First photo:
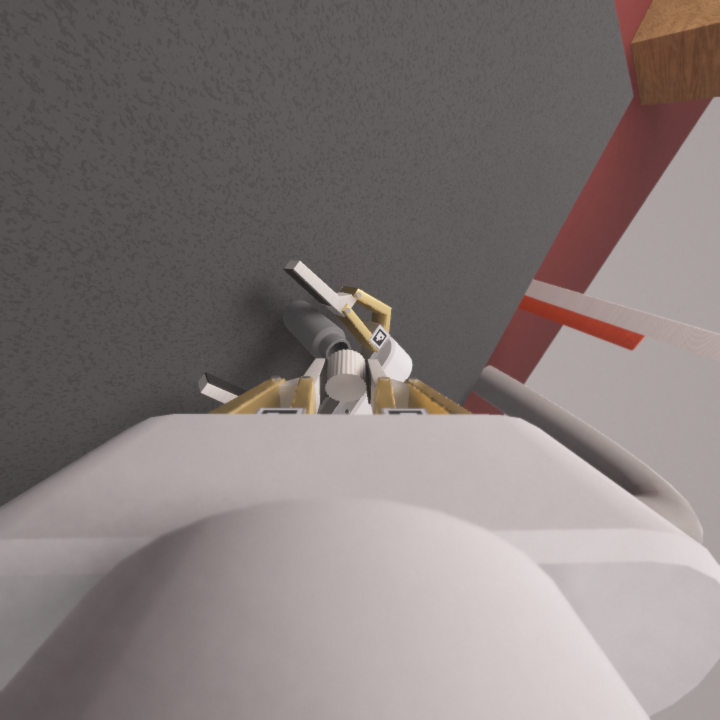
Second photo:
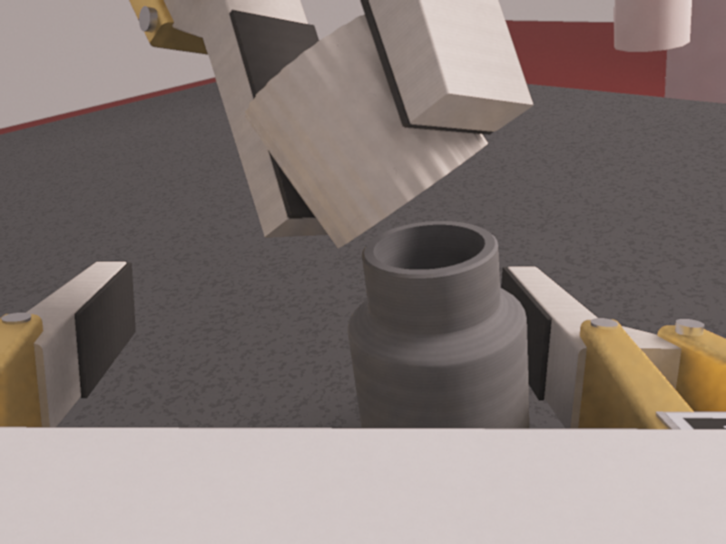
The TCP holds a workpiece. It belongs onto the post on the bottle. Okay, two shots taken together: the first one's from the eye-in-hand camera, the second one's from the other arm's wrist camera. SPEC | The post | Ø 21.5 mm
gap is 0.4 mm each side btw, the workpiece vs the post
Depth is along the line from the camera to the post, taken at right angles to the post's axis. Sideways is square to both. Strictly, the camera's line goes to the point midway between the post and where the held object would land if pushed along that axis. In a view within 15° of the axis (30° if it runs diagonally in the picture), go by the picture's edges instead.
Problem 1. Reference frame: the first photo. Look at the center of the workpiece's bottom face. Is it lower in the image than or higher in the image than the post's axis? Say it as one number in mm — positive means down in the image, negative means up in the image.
2.0
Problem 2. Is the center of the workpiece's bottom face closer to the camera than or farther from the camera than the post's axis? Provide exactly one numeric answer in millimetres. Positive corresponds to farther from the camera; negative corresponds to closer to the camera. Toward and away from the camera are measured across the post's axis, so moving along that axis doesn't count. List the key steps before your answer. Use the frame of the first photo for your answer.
The first photo: leading end at (346, 364), post at (338, 352)
The second photo: leading end at (411, 196), post at (428, 245)
Let g be the gap along the axis, d the offset away from the first photo's camera, and s the offset downward in the first photo
s ≈ 2.0 mm
In the first photo it looks 9.8 mm out along the axis: 0.71 g + 0.7 d - 0.01 s = 9.8
In the second photo it looks 7.5 mm out along the axis: 0.92 g - 0.4 d - 0.01 s = 7.5
Solving: g = 9.9 mm, d = 4.0 mm
Answer: 4.0
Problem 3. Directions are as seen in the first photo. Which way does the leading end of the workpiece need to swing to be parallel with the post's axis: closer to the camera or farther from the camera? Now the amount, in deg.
18° closer
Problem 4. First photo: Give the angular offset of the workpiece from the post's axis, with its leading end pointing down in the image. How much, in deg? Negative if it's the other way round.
-29
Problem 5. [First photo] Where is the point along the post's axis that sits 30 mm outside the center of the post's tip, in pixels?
(362, 375)
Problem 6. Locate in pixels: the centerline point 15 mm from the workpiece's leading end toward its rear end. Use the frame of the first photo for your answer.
(346, 379)
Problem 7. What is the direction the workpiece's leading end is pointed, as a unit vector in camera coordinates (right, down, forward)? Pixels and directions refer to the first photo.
[-0.02, -0.64, 0.76]
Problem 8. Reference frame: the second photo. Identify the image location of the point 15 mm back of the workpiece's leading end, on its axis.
(353, 112)
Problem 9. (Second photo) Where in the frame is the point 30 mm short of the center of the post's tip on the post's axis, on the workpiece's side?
(411, 52)
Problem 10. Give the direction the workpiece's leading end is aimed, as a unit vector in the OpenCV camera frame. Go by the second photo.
[0.58, 0.81, 0.06]
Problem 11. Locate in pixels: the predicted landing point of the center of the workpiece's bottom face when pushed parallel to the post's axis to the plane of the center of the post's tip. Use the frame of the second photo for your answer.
(417, 257)
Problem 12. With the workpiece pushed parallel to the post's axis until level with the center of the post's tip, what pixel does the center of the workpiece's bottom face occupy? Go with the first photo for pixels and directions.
(339, 357)
